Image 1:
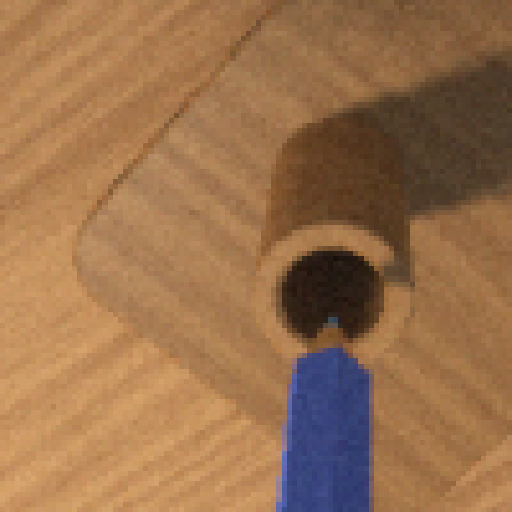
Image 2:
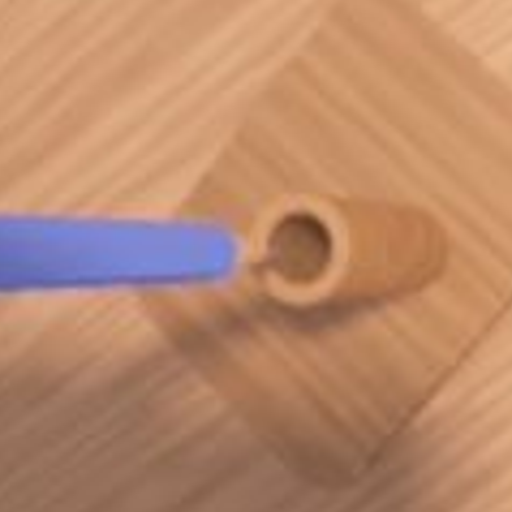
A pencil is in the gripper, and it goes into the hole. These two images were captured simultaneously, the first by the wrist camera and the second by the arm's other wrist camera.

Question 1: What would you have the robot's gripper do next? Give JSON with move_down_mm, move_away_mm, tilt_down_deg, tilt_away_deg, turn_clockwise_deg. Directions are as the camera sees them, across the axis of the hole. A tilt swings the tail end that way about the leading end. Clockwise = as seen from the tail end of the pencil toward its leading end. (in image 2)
{"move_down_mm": -0.8, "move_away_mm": 0.0, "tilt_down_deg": 0, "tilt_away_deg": 0, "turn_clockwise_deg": 0}
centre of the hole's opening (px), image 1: (332, 299)
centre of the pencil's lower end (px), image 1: (331, 320)
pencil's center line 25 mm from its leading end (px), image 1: (328, 401)
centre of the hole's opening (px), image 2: (296, 248)
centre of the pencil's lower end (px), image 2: (272, 252)
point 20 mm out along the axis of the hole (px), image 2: (244, 248)
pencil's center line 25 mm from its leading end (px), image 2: (198, 252)
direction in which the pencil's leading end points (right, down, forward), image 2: [0.32, -0.01, 0.95]
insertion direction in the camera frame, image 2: [0.32, -0.01, 0.95]
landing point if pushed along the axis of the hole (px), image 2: (296, 252)
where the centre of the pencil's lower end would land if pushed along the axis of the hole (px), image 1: (333, 293)
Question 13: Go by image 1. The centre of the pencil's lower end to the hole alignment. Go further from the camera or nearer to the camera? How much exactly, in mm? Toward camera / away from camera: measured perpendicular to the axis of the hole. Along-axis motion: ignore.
0.8 mm further
